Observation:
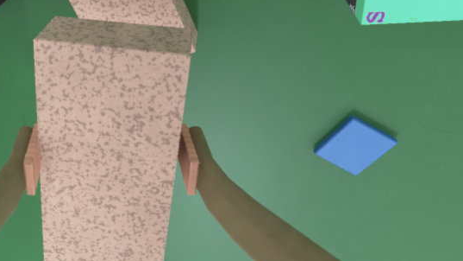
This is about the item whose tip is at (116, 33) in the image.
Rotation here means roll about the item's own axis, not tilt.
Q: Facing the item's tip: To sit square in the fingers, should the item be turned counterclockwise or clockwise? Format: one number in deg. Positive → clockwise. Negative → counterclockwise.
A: -11
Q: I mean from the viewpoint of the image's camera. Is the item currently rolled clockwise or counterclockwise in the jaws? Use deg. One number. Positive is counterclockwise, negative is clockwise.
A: -11
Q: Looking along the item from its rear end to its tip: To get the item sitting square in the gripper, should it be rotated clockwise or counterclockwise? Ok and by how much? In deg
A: clockwise, 11°
